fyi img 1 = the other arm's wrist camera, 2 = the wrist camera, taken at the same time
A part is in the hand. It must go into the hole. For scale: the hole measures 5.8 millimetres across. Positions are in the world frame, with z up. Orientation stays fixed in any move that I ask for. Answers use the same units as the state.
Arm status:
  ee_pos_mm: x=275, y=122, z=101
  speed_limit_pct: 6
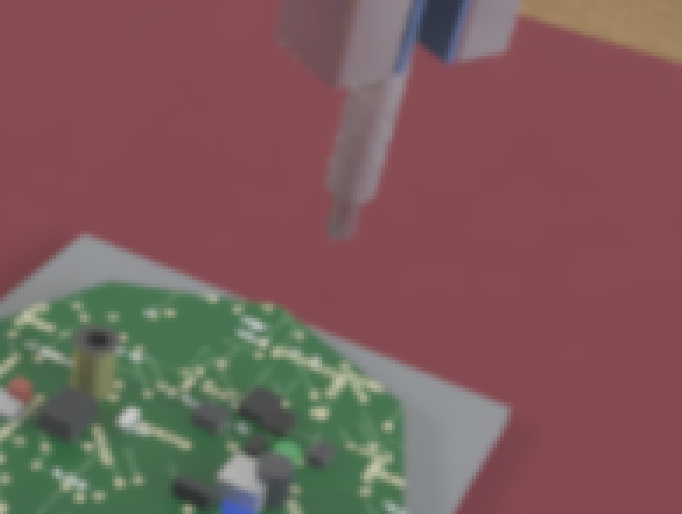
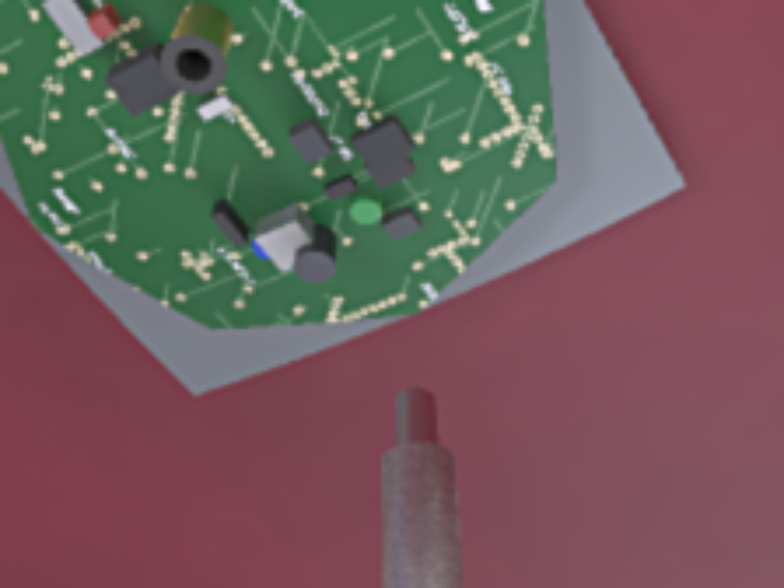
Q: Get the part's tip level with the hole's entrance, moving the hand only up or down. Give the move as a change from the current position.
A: x=0, y=0, z=-37
